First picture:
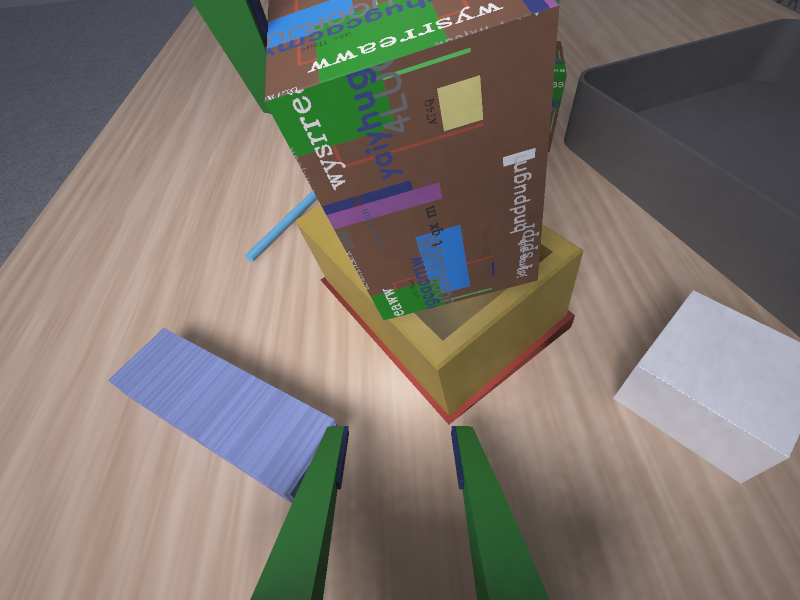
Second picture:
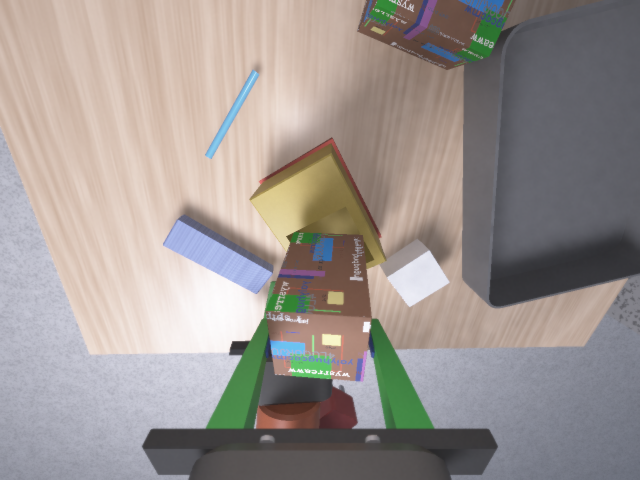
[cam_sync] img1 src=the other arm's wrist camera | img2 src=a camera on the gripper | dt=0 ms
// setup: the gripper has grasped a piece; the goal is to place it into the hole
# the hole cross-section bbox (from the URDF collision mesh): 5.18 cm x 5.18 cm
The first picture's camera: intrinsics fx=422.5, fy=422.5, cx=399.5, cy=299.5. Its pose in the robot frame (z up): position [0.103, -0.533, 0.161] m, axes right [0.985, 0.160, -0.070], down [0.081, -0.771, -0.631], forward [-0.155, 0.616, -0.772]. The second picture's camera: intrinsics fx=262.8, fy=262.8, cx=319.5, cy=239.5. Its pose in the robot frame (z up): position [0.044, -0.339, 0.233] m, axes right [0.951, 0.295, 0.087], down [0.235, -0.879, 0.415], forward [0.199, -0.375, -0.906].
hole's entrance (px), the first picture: (449, 254)
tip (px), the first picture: (442, 242)
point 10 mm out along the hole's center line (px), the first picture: (447, 235)
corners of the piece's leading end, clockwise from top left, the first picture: (366, 212), (493, 175), (537, 280), (383, 320)
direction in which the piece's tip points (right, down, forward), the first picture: [0.23, 0.52, 0.83]
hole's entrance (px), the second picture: (330, 248)
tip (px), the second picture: (327, 261)
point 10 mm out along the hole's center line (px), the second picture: (330, 255)
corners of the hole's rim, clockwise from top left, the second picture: (285, 236), (345, 206), (374, 259), (318, 283)
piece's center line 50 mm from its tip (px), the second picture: (322, 310)
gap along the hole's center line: 12.2 mm
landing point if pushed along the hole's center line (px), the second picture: (327, 253)
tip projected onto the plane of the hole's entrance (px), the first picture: (445, 264)
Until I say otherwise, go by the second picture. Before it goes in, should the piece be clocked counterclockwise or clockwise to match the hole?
counterclockwise
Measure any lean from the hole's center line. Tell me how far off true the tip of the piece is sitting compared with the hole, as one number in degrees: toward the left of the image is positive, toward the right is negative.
-3°
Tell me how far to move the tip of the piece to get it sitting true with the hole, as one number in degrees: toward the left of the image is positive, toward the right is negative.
3°
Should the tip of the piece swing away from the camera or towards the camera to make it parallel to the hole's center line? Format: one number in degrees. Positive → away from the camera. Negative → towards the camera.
2
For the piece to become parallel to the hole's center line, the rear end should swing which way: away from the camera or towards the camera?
towards
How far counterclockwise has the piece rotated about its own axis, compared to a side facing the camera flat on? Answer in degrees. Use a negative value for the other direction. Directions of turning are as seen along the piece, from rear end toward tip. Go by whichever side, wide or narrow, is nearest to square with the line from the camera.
4
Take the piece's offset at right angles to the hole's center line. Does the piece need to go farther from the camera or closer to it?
Closer to the camera, by 4.6 mm.
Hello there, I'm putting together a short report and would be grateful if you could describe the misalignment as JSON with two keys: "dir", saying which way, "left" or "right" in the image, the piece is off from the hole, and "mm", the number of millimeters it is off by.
{"dir": "left", "mm": 2.5}
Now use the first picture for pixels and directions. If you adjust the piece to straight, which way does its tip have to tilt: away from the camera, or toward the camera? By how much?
Toward the camera, 2 degrees
